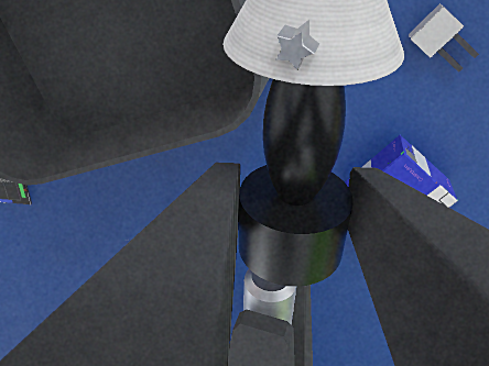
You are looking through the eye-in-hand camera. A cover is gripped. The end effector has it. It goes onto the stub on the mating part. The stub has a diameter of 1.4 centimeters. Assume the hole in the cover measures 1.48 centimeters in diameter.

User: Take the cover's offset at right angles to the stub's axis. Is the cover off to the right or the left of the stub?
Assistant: It's off to the right.
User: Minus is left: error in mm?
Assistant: 4.1 mm
